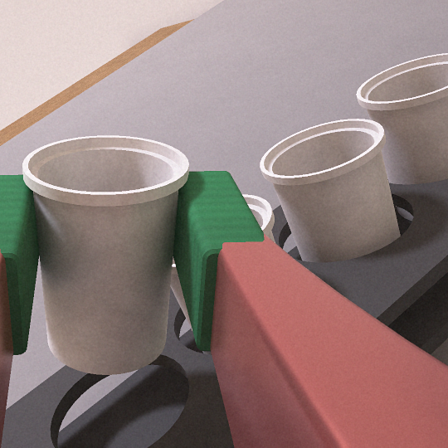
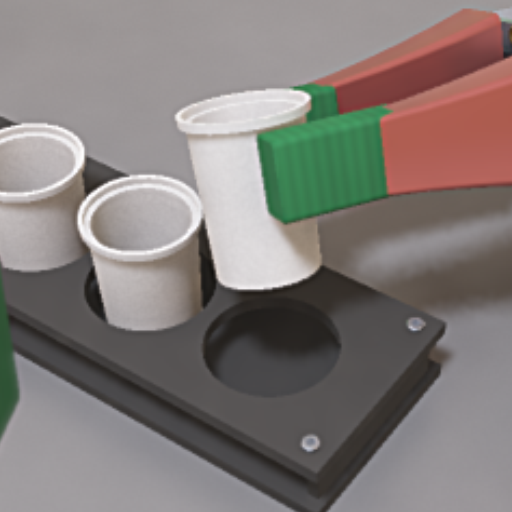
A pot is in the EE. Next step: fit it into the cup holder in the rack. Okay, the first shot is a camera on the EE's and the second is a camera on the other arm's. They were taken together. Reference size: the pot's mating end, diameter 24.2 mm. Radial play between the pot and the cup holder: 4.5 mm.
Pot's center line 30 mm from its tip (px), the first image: (105, 202)
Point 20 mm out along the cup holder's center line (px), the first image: (80, 334)
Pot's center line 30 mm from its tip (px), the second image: (248, 142)
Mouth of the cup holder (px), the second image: (271, 344)
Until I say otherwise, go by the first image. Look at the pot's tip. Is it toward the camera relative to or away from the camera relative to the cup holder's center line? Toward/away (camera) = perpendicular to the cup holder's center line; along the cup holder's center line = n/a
Toward
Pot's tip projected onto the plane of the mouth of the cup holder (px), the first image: (141, 403)
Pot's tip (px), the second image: (269, 269)
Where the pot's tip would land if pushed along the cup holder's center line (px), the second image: (271, 327)
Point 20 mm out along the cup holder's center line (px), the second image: (268, 283)
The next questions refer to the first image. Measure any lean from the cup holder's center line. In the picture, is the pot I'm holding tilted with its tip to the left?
Yes
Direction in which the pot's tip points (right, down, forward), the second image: [0.13, 0.90, 0.42]
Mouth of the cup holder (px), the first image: (117, 404)
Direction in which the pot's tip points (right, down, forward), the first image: [0.02, 0.89, 0.45]
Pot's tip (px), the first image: (106, 336)
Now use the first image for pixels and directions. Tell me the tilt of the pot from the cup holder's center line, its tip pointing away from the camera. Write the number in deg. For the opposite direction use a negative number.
9
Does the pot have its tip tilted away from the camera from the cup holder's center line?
Yes
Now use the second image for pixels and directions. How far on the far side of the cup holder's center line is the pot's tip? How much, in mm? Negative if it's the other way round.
6
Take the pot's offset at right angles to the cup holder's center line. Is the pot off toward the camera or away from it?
away
